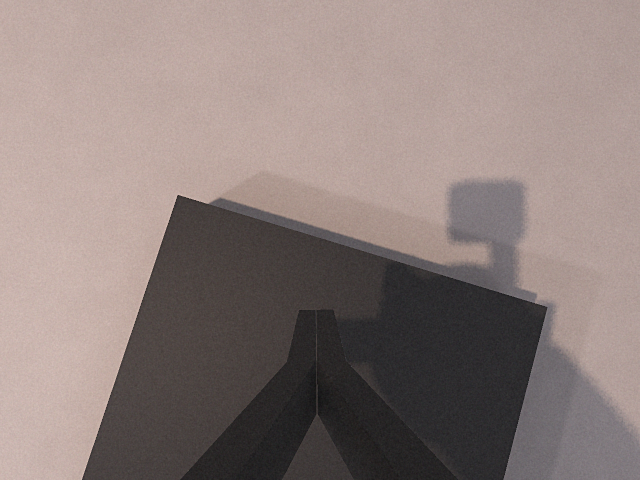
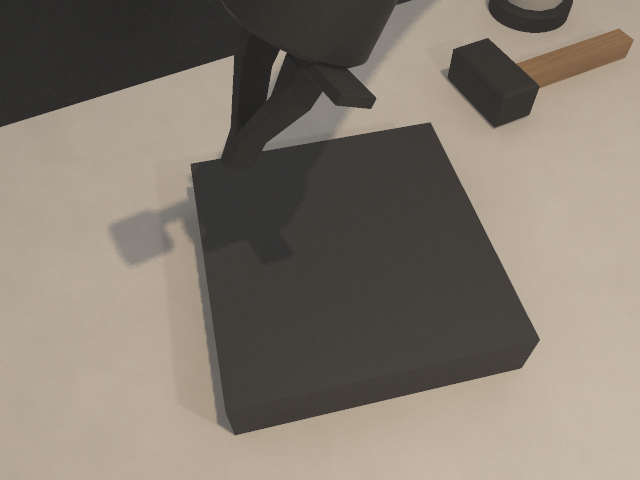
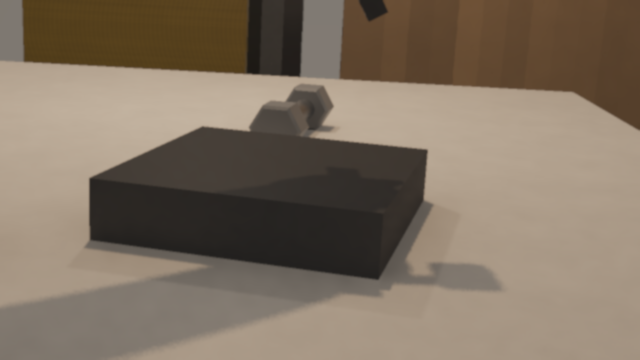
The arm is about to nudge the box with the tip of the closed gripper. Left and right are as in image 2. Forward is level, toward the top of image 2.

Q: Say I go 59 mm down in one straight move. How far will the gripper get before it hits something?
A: All the way
